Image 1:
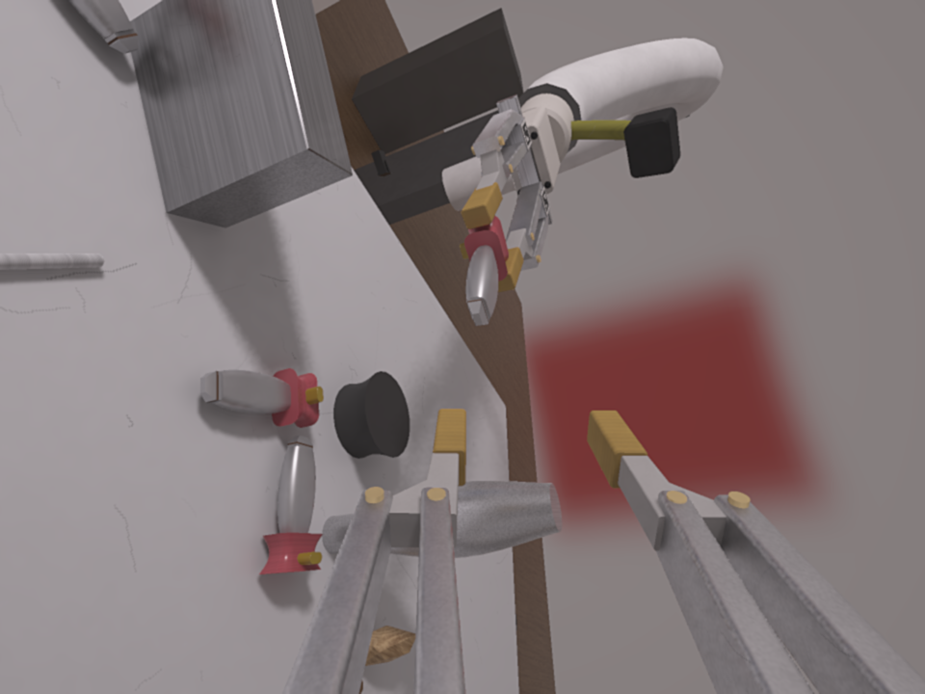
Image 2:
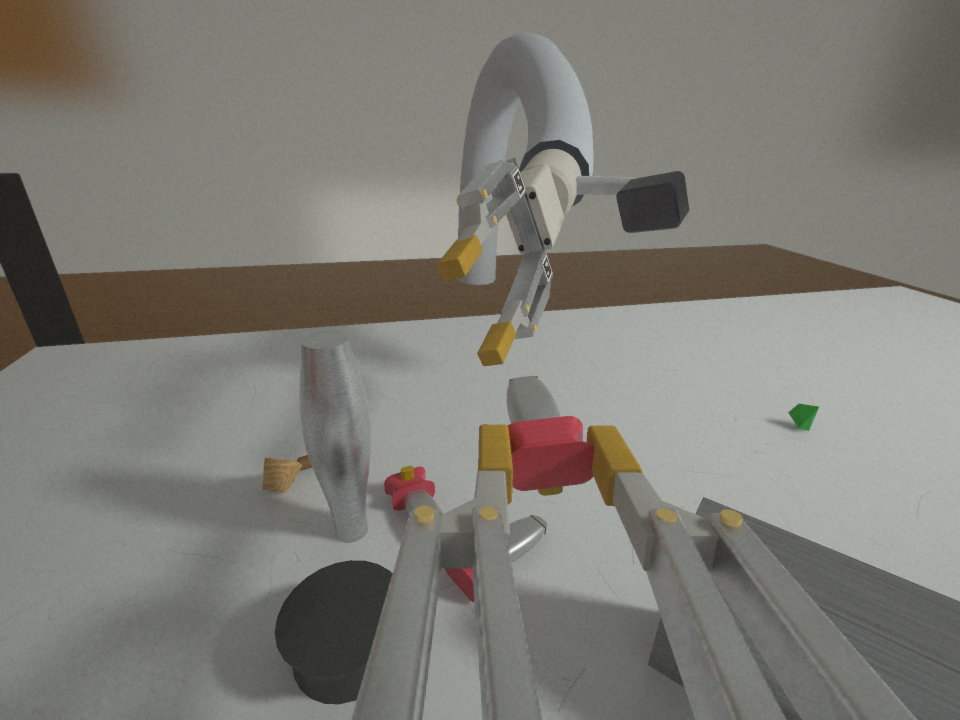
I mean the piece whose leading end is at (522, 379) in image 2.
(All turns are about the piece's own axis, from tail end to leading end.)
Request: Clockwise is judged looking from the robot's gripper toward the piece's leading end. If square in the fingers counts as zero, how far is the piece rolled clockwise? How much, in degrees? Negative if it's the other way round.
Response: -6
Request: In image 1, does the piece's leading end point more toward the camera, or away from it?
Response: toward
